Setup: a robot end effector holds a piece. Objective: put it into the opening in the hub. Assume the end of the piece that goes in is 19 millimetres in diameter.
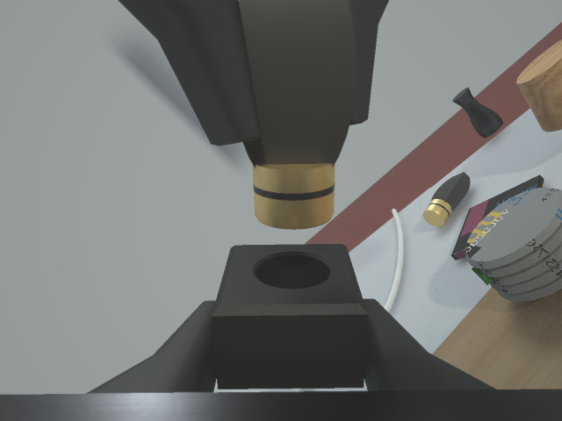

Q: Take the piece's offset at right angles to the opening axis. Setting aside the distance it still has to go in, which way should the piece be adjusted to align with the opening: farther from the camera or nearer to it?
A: Farther
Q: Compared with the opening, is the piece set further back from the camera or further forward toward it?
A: Further forward
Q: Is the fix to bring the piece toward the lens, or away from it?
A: Away from the lens, 2.4 mm.
